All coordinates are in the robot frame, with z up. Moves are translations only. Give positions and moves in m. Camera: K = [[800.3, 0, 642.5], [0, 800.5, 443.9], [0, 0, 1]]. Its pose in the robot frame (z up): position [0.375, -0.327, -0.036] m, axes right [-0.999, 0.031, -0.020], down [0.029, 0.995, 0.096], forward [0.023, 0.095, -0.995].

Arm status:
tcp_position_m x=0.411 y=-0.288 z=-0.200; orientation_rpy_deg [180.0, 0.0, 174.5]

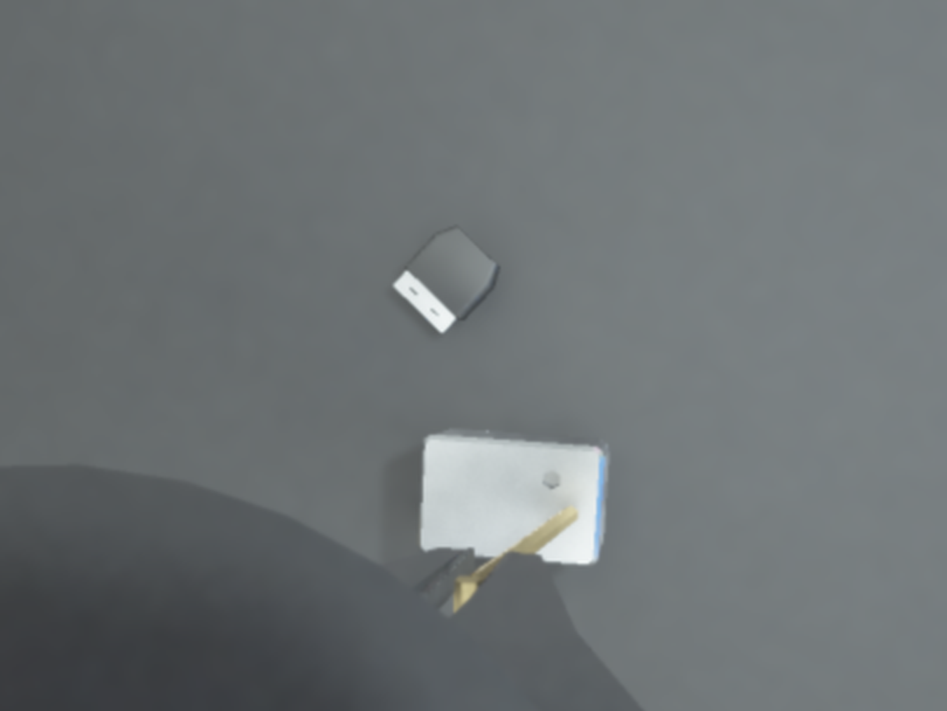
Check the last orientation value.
[180.0, 0.0, 174.5]
